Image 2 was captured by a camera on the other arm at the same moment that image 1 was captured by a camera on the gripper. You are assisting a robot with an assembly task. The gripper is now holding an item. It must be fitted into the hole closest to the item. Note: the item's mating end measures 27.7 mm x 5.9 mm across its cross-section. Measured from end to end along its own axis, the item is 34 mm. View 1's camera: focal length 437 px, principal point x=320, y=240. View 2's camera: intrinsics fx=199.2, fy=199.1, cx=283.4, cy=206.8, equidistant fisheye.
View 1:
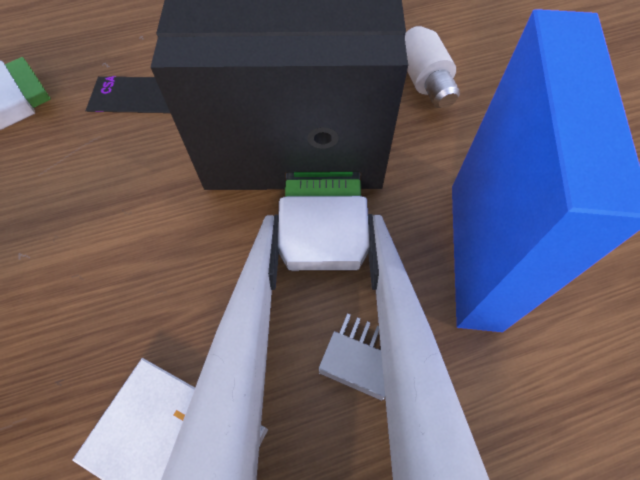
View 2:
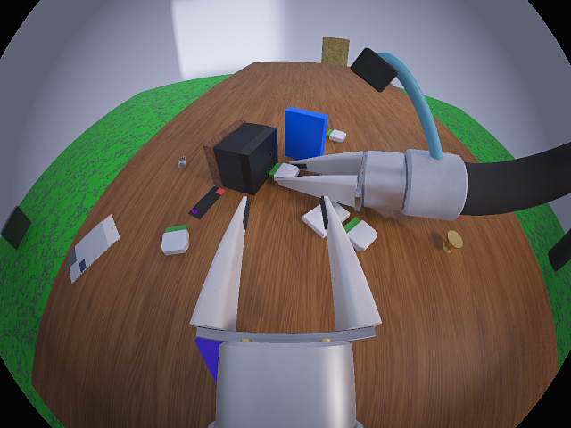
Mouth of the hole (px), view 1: x=323, y=177
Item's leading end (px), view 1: x=323, y=183
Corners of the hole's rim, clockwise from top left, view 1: x=285, y=172, x=360, y=171, x=359, y=181, x=286, y=182
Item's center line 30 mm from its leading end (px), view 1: x=323, y=255
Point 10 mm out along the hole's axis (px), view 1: x=323, y=199
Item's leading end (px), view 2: x=272, y=169
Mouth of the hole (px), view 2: x=270, y=169
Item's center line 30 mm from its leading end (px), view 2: x=293, y=175
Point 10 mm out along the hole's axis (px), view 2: x=277, y=170
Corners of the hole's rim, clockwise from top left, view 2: x=275, y=161, x=275, y=165, x=266, y=177, x=265, y=173
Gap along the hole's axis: 3.0 mm
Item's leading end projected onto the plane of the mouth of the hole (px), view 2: x=270, y=169
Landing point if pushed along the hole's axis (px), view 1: x=323, y=177
